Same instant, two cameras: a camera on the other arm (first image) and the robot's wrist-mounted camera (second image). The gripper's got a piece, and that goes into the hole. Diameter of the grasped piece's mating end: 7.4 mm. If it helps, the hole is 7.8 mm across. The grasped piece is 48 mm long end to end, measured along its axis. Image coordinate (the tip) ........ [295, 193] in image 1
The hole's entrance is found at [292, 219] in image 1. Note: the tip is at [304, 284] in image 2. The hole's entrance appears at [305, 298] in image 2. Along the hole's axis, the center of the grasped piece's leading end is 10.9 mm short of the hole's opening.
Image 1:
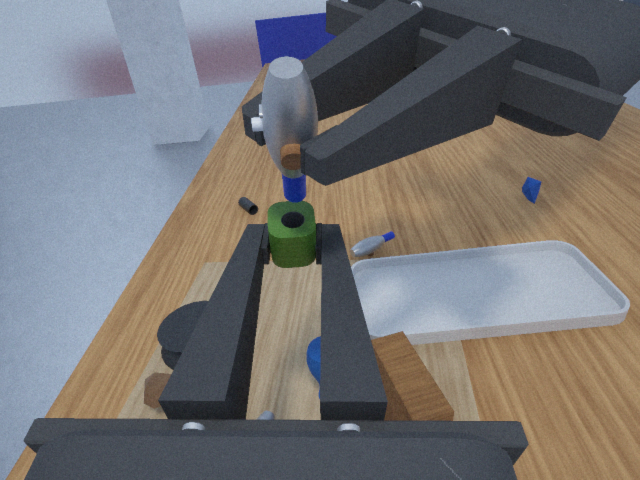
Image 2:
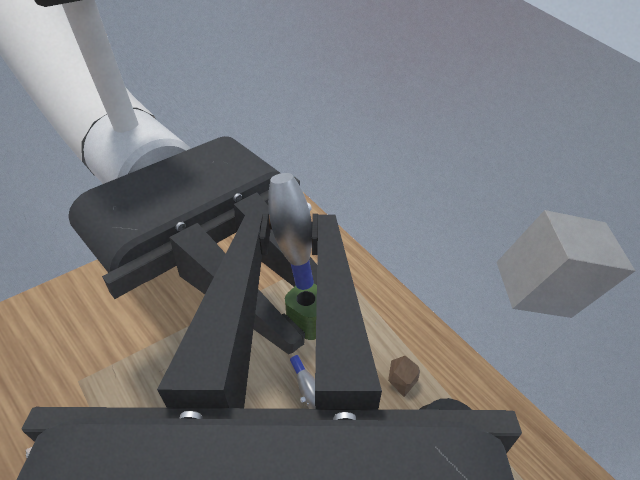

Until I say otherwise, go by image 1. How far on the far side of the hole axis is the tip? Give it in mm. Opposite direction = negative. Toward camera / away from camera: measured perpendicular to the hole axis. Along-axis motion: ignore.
0.8
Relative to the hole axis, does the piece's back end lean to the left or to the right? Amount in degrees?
Left, 1°
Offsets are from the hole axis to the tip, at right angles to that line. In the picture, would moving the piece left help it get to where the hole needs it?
Yes
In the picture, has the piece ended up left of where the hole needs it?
No
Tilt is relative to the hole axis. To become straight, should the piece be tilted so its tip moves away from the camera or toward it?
It should be tilted so its tip moves toward the camera.
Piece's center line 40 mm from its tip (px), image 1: [288, 94]
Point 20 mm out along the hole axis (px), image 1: [289, 173]
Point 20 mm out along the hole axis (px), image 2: [304, 265]
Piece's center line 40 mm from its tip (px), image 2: [286, 198]
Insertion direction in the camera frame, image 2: [0.01, 0.74, 0.67]
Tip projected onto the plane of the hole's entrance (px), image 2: [305, 301]
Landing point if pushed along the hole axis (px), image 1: [296, 217]
